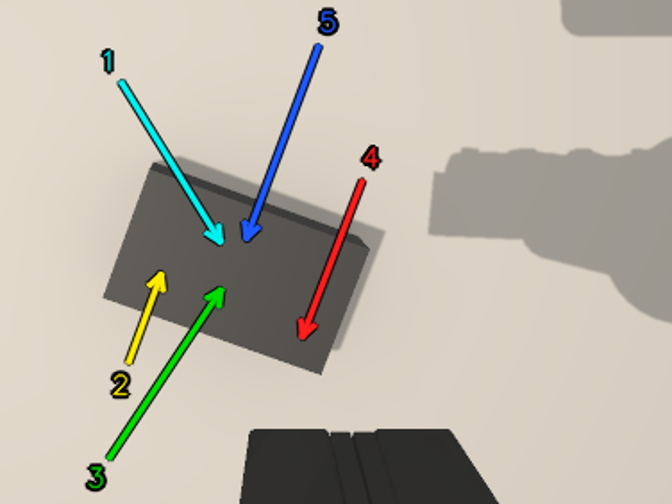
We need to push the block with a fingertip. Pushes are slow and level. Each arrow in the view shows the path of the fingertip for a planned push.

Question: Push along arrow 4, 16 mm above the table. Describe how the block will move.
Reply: It slides, and turns clockwise by about 55° (seen from above).

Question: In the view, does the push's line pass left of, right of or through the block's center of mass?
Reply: Right of it

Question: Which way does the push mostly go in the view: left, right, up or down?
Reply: down
